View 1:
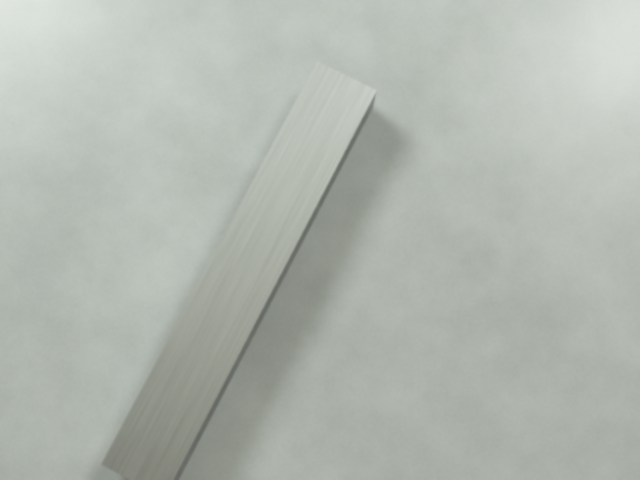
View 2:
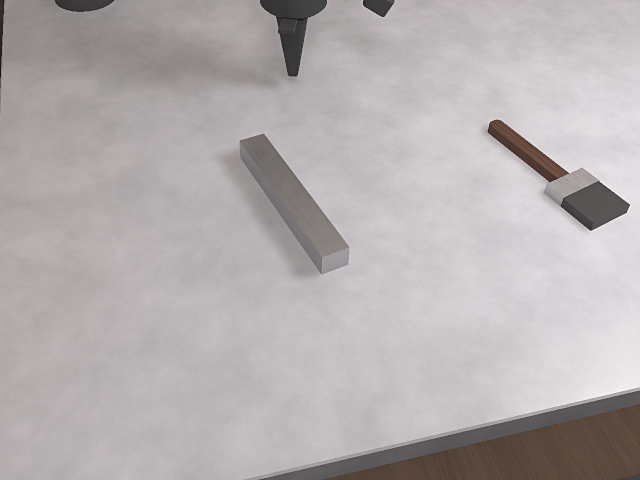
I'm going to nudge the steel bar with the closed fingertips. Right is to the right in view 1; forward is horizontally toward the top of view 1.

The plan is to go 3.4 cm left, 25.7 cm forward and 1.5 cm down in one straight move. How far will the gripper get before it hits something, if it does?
All the way
